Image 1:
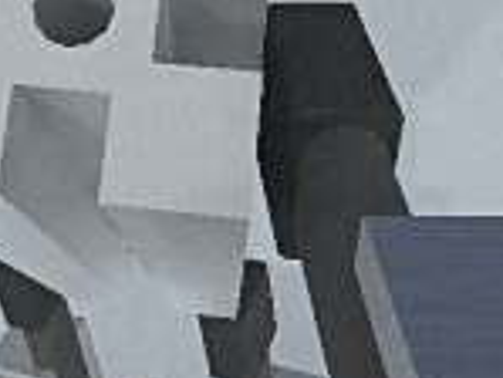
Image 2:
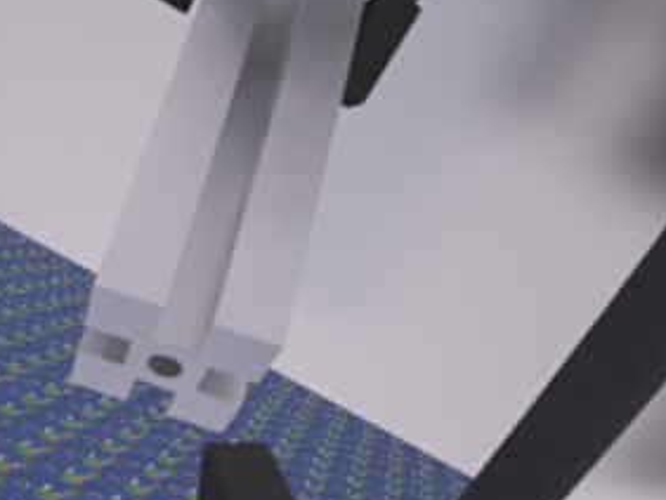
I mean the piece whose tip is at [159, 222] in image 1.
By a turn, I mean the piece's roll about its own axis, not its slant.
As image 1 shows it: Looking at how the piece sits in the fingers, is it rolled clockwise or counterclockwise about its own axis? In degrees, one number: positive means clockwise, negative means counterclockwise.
+7
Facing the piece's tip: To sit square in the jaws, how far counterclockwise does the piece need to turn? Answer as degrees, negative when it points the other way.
-7
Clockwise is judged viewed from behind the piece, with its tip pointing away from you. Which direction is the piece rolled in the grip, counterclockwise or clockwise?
clockwise
